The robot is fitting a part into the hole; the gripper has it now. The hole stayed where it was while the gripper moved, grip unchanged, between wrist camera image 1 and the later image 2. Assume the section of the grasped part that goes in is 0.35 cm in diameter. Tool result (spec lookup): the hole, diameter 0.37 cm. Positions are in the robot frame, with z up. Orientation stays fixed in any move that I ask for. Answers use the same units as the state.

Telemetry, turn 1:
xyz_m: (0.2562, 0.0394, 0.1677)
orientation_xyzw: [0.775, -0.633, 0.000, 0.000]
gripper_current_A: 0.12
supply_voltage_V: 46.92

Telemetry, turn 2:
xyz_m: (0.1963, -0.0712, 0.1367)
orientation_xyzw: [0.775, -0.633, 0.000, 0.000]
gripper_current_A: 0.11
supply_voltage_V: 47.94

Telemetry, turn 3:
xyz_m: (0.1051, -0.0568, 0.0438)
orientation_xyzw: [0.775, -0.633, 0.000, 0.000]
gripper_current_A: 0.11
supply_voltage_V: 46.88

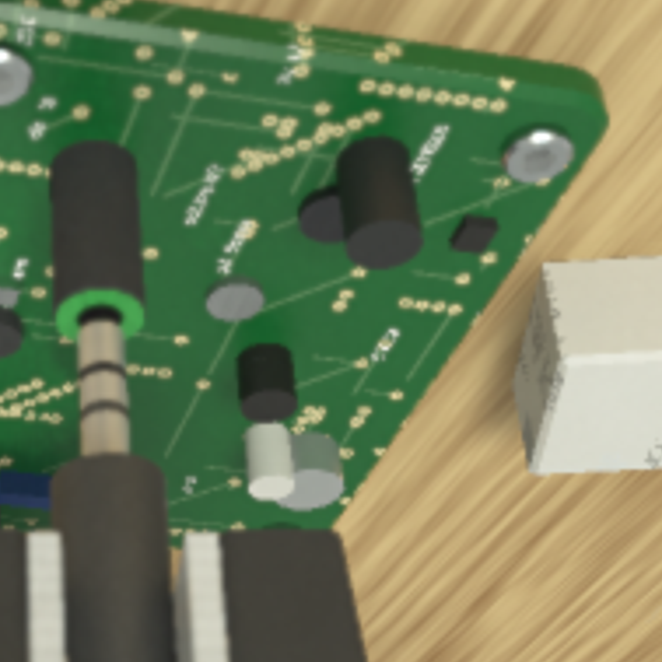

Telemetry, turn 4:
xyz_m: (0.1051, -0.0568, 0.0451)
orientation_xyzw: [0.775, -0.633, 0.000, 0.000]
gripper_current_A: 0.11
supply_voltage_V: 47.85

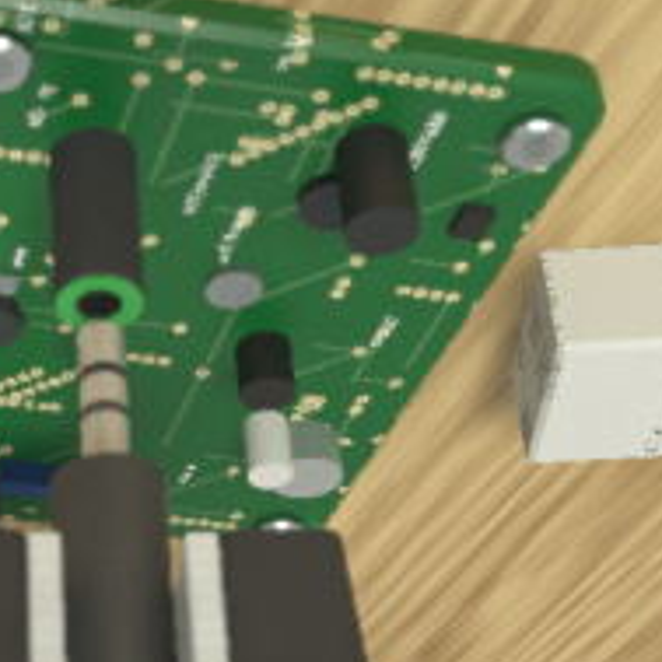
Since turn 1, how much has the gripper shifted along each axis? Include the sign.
(-0.1511, -0.0962, -0.1226)
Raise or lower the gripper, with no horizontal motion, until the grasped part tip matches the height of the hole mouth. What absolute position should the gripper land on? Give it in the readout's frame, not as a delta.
(0.1051, -0.0568, 0.0425)
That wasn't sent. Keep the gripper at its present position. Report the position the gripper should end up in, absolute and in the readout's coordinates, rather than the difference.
(0.1051, -0.0568, 0.0451)
